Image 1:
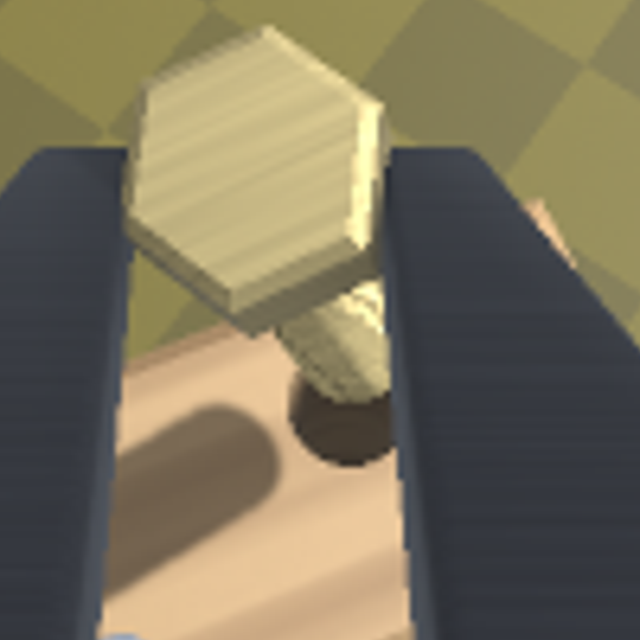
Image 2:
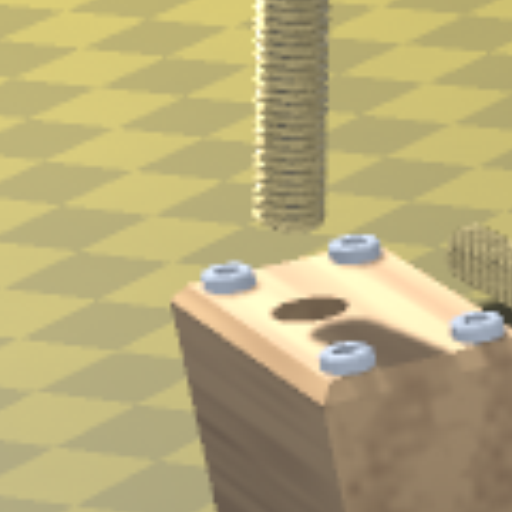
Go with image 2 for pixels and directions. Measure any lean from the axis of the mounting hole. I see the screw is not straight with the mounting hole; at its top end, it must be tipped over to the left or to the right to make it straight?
It must be tipped to the left.

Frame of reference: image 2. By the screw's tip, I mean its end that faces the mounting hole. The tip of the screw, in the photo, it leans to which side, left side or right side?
left

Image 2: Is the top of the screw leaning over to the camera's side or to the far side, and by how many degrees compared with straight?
To the camera's side, 9 degrees.

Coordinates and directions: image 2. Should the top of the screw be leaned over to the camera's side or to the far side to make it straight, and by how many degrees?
To the far side, 9 degrees.

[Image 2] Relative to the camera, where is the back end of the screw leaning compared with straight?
Toward the camera
